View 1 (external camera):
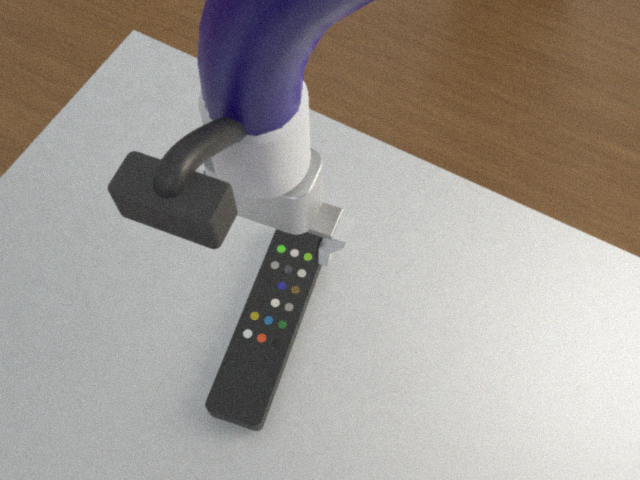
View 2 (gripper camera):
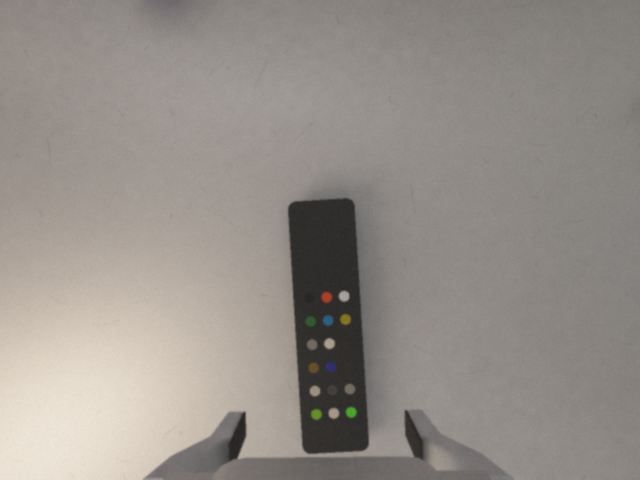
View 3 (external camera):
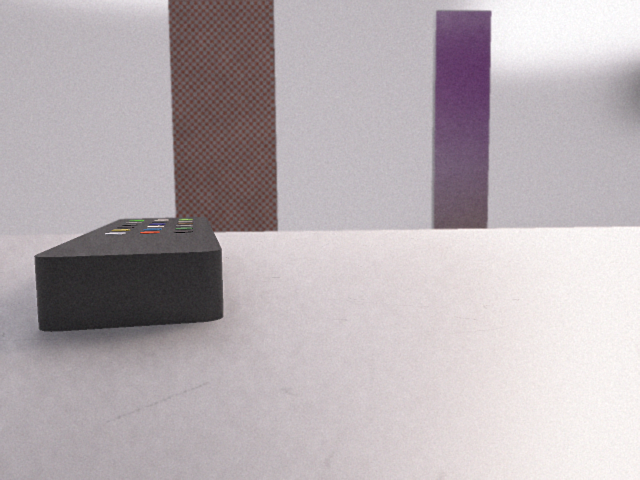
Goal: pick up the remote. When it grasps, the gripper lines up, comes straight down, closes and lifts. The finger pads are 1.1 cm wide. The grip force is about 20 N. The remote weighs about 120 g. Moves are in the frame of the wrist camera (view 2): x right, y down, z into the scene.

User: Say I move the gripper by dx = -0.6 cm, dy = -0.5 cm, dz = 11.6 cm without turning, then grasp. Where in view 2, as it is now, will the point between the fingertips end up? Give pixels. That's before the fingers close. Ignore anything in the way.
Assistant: (315, 340)

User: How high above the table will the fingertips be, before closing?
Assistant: 0.6 cm

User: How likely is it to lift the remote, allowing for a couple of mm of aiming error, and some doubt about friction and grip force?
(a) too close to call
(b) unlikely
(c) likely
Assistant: a
